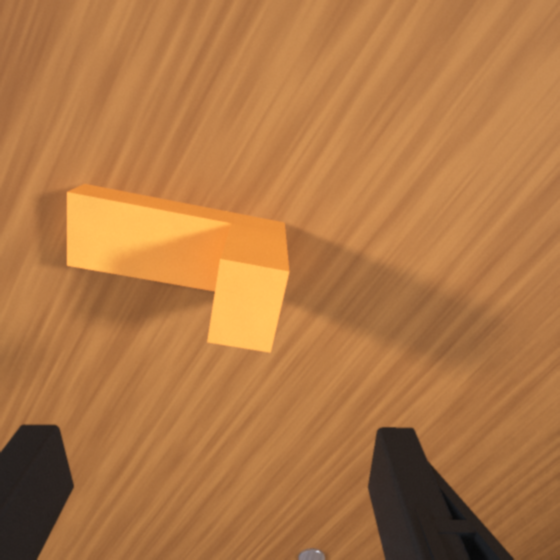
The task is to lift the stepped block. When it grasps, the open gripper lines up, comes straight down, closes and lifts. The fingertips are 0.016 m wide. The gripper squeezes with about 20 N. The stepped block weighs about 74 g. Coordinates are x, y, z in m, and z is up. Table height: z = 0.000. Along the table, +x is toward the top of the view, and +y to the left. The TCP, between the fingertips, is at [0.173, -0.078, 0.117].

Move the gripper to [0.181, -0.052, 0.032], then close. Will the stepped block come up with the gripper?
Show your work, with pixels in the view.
Open fingertips: [95, 272] and [263, 275]
Their height above the table: 0.032 m
Way in: a finger hits the stepped block at [263, 327].
Answer: No.
